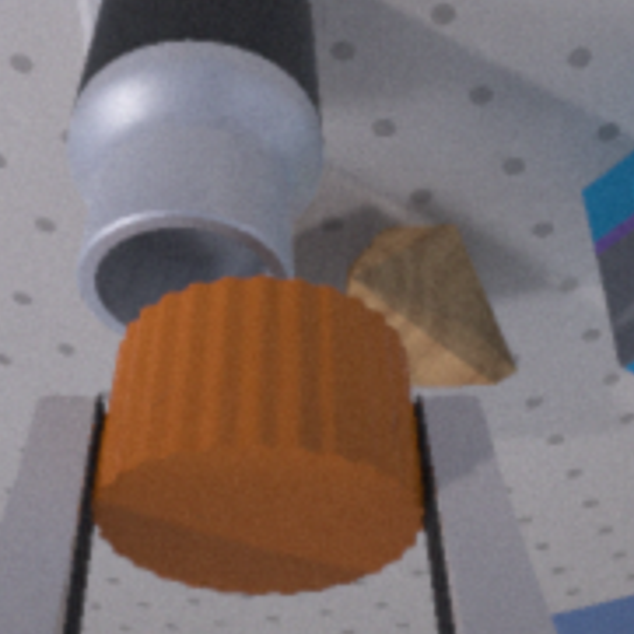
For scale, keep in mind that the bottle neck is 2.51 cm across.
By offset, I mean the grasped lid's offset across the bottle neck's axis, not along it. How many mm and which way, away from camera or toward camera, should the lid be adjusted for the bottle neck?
4 mm toward the camera.

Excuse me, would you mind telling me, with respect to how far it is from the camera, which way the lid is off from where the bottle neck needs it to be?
Too far from the camera

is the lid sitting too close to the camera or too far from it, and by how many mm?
too far from the camera, 4 mm

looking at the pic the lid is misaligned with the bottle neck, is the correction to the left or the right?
to the left
